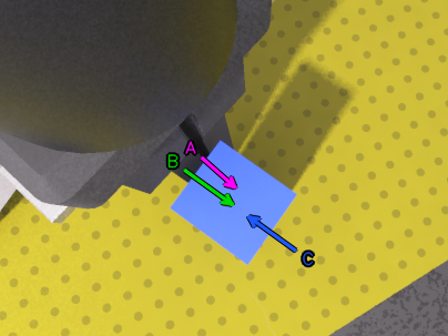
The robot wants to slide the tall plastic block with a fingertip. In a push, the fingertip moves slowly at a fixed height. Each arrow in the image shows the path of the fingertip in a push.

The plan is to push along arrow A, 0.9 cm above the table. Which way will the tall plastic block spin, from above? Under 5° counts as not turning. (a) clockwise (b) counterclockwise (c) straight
a
